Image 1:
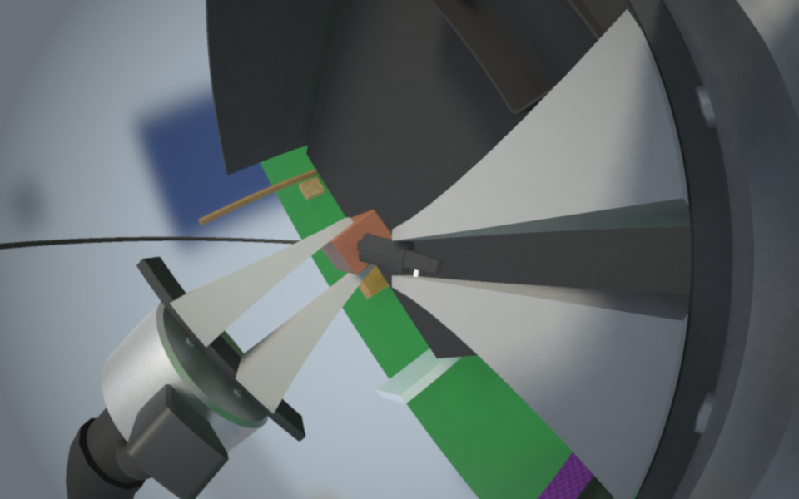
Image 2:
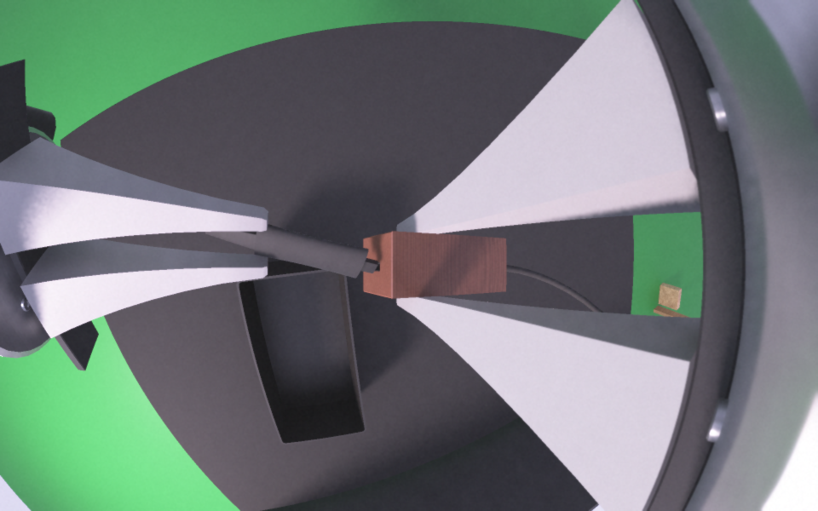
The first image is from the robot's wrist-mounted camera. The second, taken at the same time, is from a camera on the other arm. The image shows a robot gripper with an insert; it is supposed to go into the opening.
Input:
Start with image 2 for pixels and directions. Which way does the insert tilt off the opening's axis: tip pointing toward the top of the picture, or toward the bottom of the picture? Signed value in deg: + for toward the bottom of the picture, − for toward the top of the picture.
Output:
13
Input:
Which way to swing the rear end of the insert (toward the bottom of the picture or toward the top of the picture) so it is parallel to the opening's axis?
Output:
down
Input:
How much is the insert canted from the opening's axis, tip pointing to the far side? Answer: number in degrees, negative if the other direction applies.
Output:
-4
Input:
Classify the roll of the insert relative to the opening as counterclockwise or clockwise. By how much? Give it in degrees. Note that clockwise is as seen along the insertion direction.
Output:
41° counterclockwise
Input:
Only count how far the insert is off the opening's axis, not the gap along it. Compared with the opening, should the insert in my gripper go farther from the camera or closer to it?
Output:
It should go farther from the camera.
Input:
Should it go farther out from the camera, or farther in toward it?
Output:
Farther out from the camera, 3.1 mm.
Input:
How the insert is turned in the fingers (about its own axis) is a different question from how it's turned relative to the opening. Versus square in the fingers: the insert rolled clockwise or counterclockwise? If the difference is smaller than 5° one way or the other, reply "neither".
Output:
clockwise
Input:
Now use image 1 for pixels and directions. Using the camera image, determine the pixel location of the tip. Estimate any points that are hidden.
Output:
(359, 245)
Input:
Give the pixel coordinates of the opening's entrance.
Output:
(363, 242)
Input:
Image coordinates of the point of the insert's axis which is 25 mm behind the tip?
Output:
(387, 253)
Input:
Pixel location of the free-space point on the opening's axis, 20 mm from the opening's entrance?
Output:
(376, 241)
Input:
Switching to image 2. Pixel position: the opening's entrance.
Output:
(376, 266)
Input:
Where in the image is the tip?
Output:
(375, 267)
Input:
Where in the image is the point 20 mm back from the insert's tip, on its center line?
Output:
(316, 253)
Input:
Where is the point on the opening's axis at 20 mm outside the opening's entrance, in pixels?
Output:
(319, 267)
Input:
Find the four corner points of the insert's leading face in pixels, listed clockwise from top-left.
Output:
(377, 260), (378, 264), (373, 273), (372, 269)
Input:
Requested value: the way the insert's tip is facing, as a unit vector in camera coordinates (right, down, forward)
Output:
[0.91, 0.22, 0.36]
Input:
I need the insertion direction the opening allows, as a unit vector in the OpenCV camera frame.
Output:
[0.90, 0.00, 0.44]
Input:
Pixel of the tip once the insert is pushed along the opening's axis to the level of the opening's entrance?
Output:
(380, 267)
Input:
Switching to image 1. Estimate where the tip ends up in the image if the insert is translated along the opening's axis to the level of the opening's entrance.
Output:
(358, 245)
